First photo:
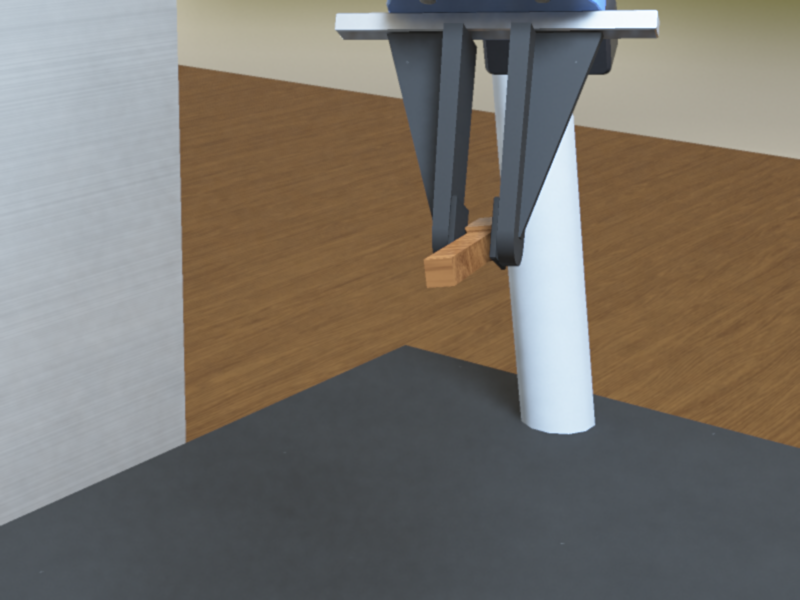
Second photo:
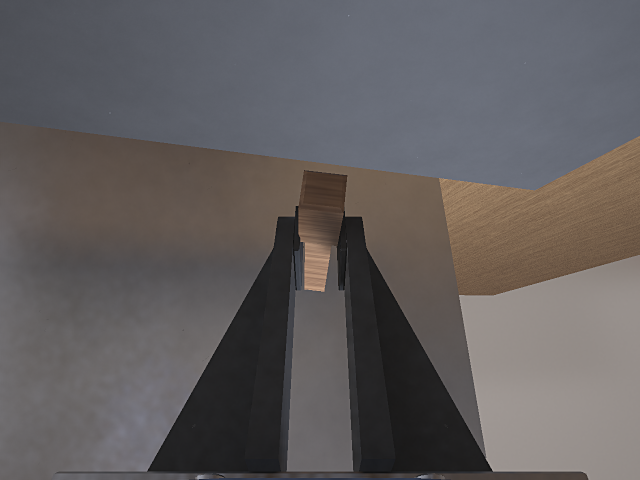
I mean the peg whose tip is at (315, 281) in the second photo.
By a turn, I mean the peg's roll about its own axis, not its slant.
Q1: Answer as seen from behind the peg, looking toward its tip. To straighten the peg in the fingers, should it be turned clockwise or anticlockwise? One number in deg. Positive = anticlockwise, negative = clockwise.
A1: 6
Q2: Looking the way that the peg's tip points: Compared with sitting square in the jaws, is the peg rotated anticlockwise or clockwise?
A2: clockwise
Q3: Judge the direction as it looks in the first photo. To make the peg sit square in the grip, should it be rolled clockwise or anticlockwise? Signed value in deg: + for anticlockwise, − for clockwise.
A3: -6
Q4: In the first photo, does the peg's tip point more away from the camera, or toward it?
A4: toward
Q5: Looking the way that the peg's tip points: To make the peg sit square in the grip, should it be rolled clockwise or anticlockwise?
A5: anticlockwise
